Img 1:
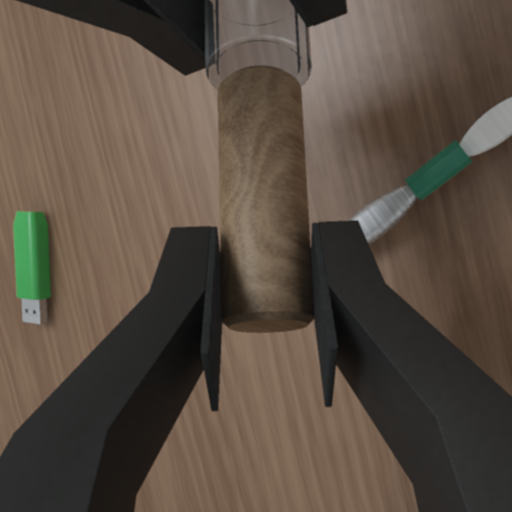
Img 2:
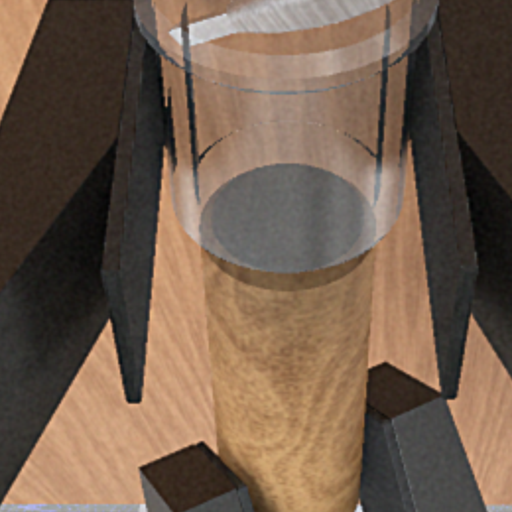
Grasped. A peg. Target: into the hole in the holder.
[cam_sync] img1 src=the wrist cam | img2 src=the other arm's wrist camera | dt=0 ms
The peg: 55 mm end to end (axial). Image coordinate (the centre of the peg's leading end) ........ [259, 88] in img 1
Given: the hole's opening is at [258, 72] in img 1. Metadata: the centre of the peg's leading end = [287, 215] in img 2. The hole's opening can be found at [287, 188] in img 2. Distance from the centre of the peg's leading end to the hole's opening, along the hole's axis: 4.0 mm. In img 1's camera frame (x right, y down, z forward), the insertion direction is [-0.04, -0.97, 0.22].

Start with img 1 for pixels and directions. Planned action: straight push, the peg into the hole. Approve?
Yes. It's lined up and straight, so slide it straight in.

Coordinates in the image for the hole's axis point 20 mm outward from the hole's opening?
[261, 152]

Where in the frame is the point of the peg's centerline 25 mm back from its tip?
[263, 189]

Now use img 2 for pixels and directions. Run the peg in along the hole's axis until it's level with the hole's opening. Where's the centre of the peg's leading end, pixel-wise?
[287, 188]

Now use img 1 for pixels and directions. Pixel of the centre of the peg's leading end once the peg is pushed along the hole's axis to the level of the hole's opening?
[258, 72]
